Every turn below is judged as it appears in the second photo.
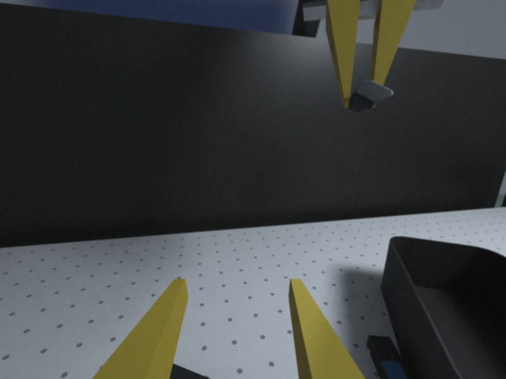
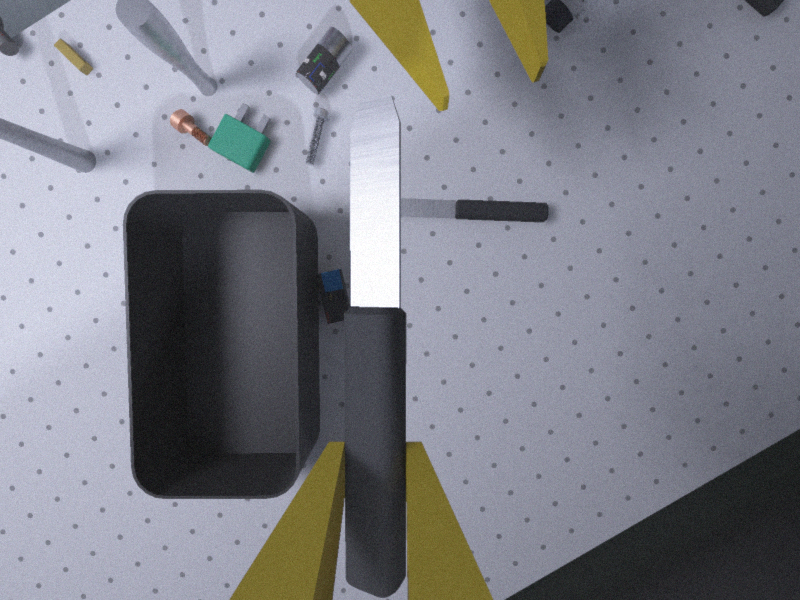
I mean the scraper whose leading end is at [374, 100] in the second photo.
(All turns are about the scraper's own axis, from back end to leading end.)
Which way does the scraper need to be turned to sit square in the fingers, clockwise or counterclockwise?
Clockwise
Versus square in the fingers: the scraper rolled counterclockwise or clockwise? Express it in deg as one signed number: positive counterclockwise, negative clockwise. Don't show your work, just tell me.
26
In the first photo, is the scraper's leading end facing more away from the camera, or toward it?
Toward
